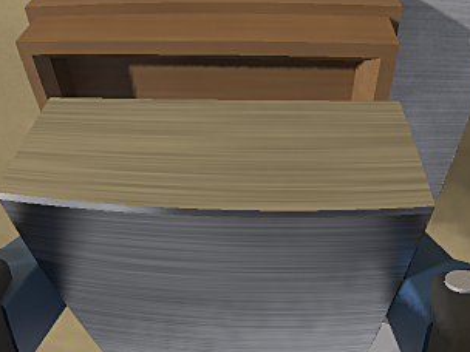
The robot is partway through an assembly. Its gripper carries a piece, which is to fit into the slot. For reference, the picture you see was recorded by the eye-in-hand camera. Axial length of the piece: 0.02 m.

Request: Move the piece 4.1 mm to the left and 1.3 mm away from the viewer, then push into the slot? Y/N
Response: No. Tilt the piece's rear end 3° away from the viewer, pivoting on its leading end. Then make that move, and guide it straight in.
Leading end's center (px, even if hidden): (227,213)
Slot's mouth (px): (209,177)
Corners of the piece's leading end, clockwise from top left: (55,98), (394,101), (349,282), (125,275)
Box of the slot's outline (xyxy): [44, 64, 366, 250]
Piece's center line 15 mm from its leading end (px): (221,288)
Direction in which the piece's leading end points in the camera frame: [0.01, -0.57, 0.82]
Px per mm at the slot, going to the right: 5.3
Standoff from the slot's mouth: 8.7 mm
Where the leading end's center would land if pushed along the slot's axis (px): (231,176)
